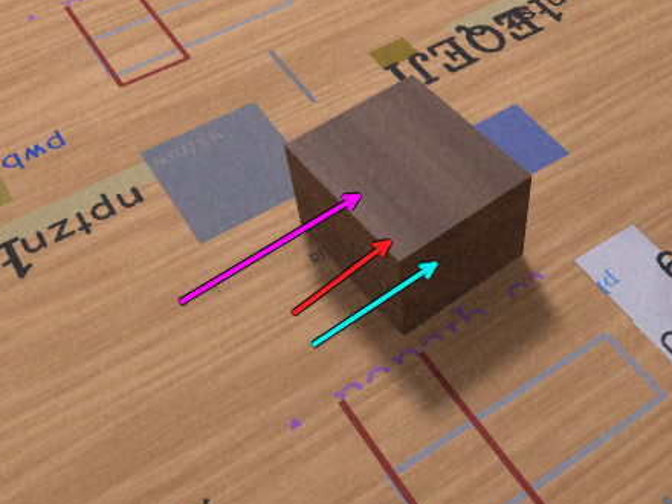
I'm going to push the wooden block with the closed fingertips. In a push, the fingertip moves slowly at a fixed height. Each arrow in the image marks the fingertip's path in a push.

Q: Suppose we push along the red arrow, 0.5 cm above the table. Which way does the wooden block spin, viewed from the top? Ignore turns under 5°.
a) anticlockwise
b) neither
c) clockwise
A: b
